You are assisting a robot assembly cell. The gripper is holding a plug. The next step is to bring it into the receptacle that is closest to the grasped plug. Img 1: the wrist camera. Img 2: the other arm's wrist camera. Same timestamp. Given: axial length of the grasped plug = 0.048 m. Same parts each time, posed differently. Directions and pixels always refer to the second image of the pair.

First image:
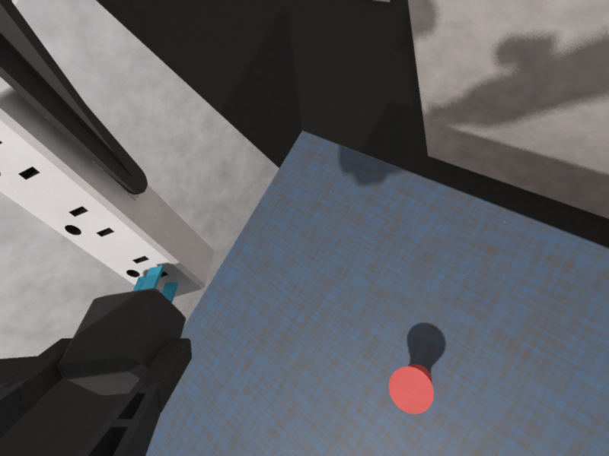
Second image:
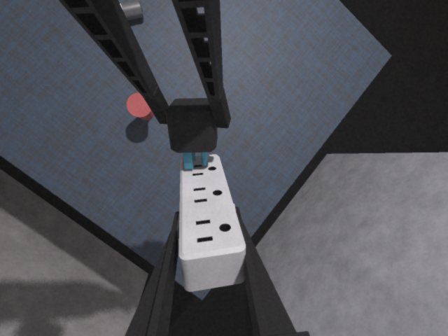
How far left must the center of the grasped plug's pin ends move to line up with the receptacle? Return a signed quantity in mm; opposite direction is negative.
-4.9

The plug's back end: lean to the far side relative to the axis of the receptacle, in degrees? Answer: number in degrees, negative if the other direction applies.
0.0

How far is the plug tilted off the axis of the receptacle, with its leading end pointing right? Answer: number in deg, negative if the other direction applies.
0.0

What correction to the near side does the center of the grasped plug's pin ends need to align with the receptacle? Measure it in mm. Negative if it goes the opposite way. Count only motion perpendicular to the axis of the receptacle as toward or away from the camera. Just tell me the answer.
4.0

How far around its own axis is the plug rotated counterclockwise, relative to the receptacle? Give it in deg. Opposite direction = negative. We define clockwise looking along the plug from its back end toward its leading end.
-10.1

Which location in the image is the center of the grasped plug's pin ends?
(197, 164)

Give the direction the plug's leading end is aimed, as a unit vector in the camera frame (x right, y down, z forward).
[0.02, 0.89, 0.45]

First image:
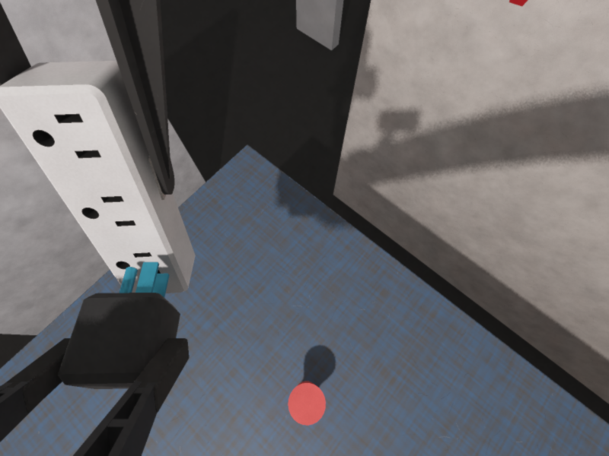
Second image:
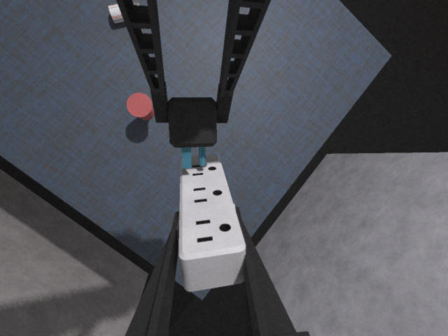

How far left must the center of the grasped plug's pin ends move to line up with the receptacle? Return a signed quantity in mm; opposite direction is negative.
-7.0

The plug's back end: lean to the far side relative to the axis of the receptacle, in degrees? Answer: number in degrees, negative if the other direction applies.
15.2

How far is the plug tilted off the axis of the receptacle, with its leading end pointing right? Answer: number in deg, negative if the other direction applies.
-3.1

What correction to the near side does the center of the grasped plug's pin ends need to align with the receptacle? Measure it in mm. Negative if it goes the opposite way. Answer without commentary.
-3.6

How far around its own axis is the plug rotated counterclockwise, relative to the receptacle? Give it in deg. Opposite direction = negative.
-0.5

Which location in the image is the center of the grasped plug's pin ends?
(194, 165)

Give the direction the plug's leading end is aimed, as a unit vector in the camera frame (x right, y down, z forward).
[0.01, 0.98, 0.20]

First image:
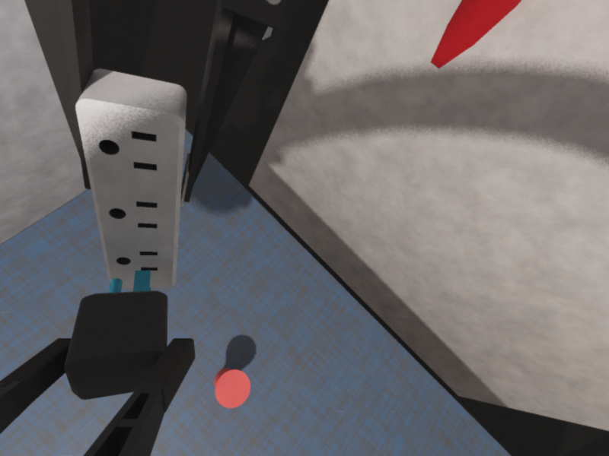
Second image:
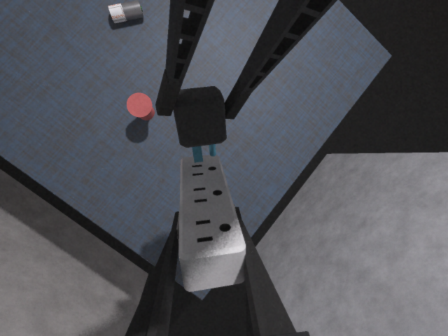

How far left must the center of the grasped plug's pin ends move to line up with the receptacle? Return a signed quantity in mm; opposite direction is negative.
1.4

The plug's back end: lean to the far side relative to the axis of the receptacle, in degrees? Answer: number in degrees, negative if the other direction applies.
-6.4

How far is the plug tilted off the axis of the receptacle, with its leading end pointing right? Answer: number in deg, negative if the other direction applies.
2.6

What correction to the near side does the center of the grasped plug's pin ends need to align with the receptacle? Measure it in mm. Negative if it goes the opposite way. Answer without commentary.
1.4

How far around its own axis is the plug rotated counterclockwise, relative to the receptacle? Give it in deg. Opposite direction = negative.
-0.2

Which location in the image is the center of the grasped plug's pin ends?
(205, 156)

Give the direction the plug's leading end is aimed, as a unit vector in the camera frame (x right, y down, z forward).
[0.05, 0.83, 0.55]

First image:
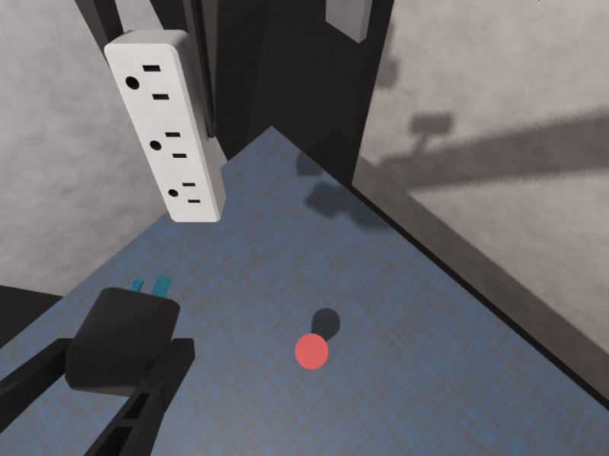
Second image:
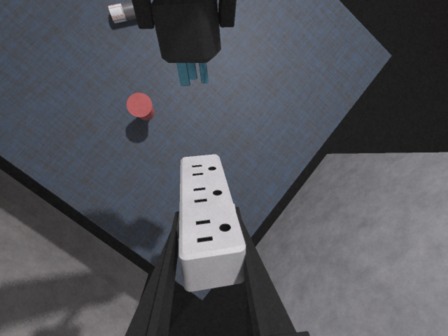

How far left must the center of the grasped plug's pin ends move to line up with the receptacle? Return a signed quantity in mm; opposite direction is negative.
-0.5

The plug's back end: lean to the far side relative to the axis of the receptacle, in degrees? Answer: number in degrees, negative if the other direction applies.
-8.2

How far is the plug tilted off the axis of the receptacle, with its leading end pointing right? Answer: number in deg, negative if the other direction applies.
3.7

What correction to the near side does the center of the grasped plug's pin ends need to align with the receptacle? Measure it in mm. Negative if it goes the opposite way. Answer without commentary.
5.4

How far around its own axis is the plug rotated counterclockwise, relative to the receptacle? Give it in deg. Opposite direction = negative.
-24.7

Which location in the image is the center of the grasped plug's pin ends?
(196, 82)

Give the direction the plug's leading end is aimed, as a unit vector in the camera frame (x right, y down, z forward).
[0.07, 0.81, 0.58]

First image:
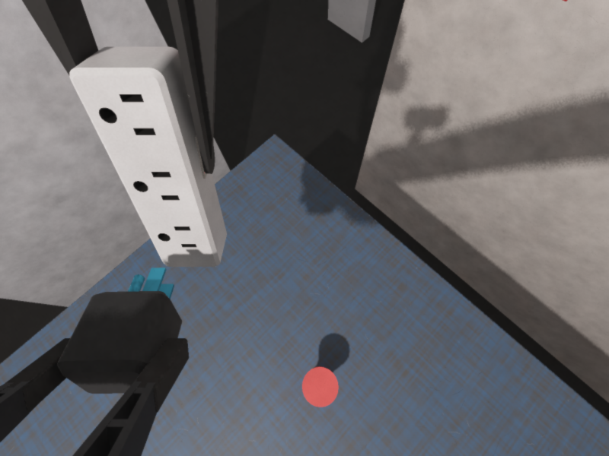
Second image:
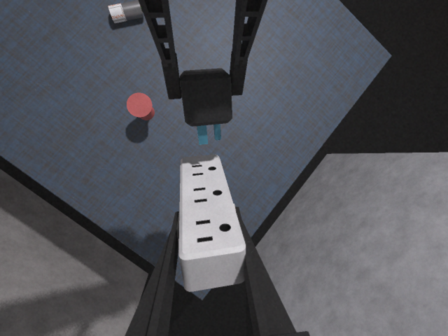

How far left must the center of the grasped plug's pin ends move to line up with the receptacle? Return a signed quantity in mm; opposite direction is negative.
5.7

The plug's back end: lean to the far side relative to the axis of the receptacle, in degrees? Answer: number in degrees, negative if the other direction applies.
0.0

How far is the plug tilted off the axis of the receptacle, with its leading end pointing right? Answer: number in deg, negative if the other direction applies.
1.2

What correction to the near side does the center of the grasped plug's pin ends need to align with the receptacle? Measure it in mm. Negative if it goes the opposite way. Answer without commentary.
4.4

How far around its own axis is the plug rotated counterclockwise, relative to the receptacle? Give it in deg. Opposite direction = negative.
0.0

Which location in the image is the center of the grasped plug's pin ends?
(209, 140)

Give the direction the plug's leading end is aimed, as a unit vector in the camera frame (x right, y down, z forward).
[0.04, 0.89, 0.46]

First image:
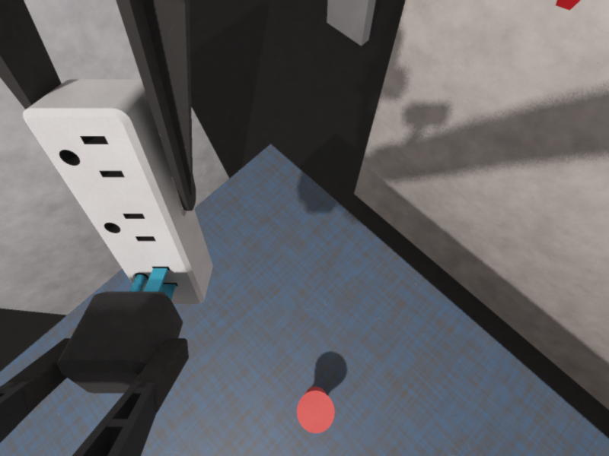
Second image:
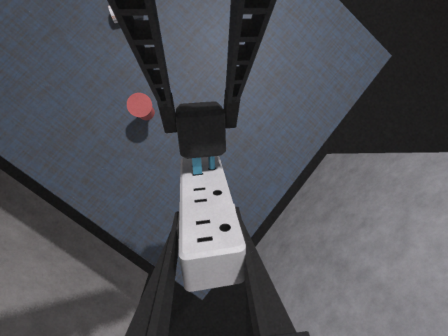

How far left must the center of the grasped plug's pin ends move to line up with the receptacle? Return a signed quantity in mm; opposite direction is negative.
0.0

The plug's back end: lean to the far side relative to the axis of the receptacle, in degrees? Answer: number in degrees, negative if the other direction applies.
0.0

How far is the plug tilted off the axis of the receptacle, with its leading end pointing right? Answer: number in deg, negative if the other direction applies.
0.0

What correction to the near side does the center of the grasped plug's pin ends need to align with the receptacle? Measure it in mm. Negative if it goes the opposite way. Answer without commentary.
0.0

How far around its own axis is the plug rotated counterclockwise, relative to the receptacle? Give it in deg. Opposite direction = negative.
0.0

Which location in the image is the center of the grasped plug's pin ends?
(204, 169)

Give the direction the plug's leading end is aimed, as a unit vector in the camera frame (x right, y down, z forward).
[0.02, 0.89, 0.45]
